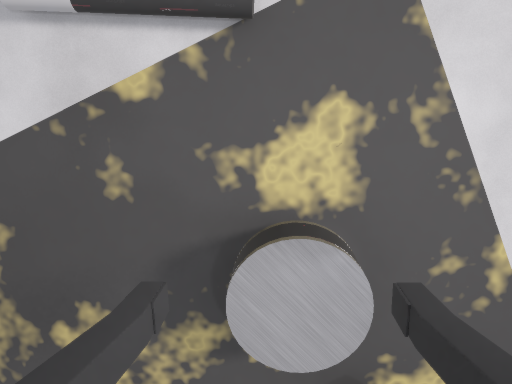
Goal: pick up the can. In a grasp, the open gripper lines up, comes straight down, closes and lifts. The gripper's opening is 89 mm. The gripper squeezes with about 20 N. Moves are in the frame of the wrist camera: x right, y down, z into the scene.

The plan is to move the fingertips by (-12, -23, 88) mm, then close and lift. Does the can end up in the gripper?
No
